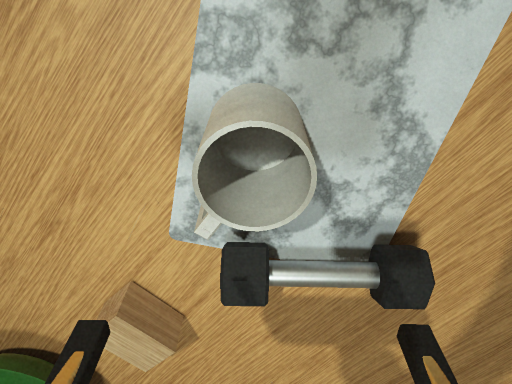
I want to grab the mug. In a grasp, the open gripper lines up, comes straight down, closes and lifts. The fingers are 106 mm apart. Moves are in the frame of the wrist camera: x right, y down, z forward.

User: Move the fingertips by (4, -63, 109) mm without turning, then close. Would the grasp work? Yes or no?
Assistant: Yes
